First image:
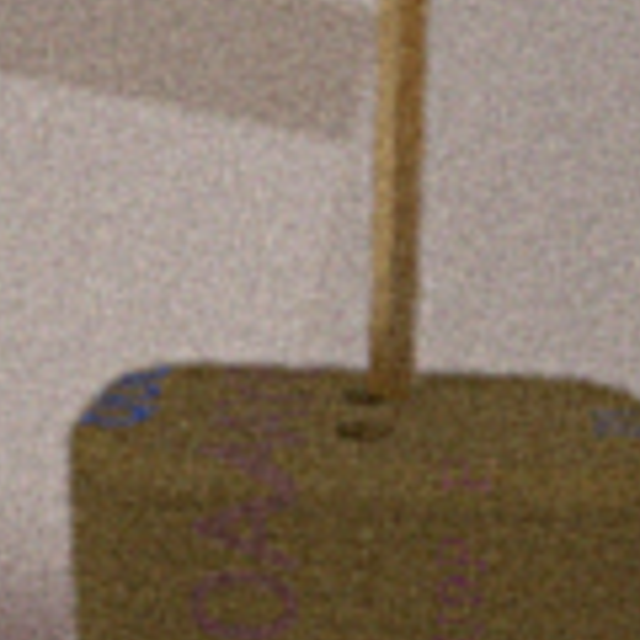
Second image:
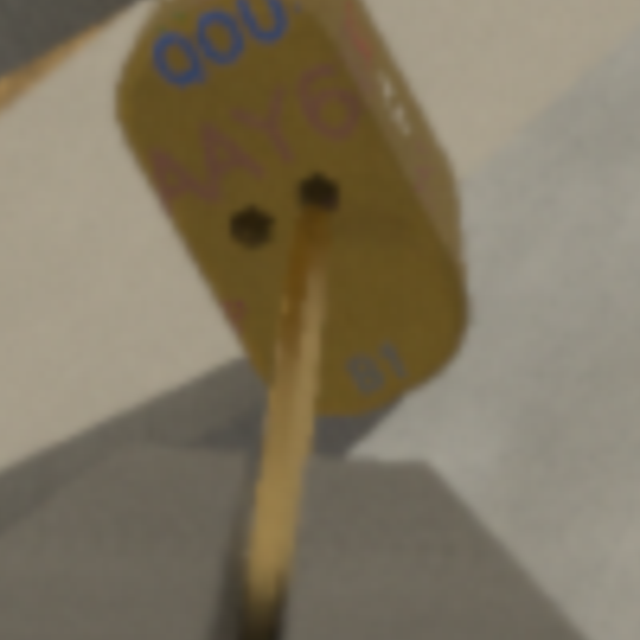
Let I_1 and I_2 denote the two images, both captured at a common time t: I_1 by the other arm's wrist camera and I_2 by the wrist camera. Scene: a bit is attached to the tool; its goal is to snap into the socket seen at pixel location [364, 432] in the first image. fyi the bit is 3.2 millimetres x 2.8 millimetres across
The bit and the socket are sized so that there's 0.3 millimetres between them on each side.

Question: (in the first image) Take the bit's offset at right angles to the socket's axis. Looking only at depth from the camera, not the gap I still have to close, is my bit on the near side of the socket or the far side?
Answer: It's on the far side.
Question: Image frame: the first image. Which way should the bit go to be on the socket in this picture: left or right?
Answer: left
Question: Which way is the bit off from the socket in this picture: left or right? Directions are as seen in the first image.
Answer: right
